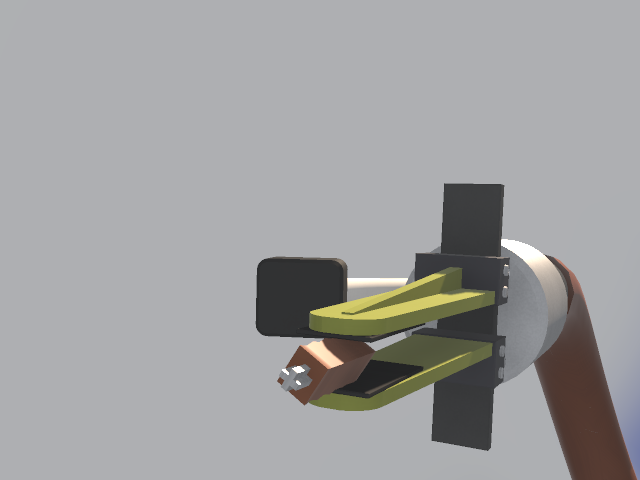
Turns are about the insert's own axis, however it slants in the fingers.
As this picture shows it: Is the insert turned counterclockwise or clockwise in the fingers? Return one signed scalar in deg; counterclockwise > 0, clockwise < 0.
-31.5
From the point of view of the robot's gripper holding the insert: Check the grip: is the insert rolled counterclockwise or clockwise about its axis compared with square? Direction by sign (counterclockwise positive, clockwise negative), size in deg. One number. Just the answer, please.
+31.5
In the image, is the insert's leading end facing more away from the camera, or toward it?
toward
